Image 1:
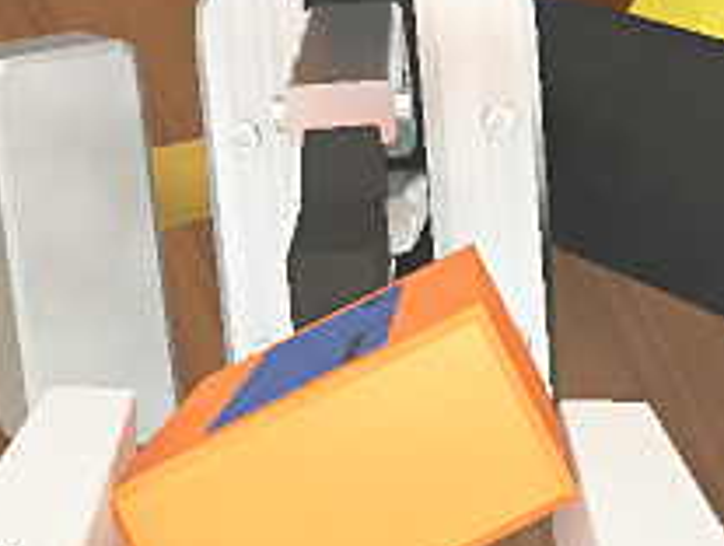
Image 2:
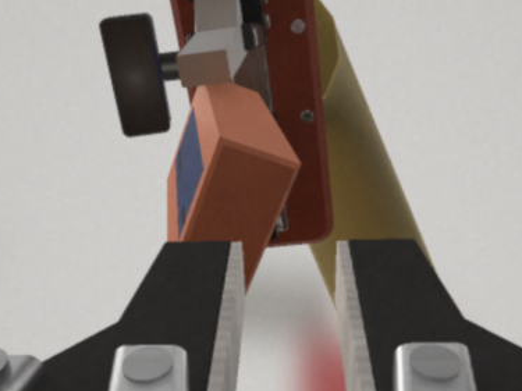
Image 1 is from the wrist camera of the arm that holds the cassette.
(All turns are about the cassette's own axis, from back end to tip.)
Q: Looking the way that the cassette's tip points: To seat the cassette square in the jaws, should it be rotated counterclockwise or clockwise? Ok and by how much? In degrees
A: Clockwise, 28.7°
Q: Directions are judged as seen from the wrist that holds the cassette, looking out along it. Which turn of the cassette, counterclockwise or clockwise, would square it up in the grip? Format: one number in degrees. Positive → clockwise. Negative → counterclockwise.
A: 28.7
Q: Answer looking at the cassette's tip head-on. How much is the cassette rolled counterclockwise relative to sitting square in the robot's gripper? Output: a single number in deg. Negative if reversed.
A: -28.7
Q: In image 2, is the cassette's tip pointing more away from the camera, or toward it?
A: Toward
